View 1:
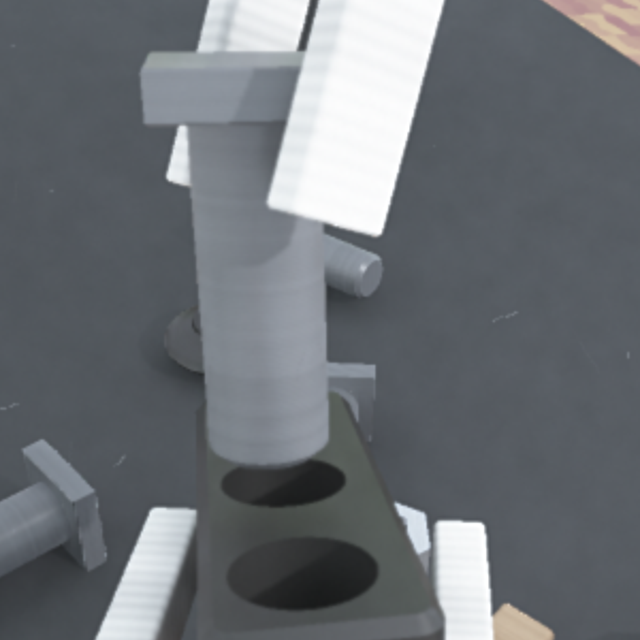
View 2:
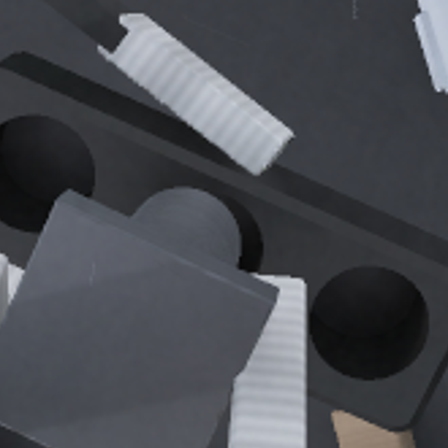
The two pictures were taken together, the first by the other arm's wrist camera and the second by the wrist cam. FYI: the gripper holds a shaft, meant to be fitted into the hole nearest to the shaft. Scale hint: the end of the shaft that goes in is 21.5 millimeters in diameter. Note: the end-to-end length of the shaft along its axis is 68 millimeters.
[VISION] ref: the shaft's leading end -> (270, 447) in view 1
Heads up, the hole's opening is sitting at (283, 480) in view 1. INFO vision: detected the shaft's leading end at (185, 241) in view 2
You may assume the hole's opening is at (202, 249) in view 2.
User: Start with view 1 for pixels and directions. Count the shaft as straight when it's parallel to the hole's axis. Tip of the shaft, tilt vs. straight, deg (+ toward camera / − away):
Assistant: -4°
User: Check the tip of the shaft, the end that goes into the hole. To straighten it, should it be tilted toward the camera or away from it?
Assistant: Toward the camera
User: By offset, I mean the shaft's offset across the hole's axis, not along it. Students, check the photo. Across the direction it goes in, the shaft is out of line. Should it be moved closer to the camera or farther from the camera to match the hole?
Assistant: Farther
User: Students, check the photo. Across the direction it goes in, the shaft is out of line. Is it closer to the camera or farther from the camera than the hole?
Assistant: Closer
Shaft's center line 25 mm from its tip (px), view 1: (263, 317)
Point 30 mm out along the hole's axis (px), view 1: (278, 327)
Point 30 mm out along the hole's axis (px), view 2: (192, 298)
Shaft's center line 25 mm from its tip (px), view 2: (165, 275)
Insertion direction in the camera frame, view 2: [0.03, -0.16, 0.99]
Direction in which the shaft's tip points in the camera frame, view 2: [0.09, -0.12, 0.99]
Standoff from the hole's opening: 8.5 mm
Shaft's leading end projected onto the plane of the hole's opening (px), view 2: (188, 229)
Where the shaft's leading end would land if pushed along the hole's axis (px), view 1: (271, 490)
